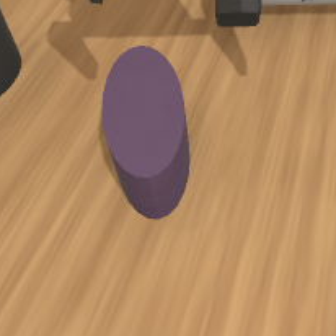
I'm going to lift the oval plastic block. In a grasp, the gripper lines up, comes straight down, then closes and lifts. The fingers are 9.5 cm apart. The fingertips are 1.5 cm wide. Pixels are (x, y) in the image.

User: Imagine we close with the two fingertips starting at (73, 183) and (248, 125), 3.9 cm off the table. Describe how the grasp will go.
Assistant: It's held firmly, and lifts cleanly.
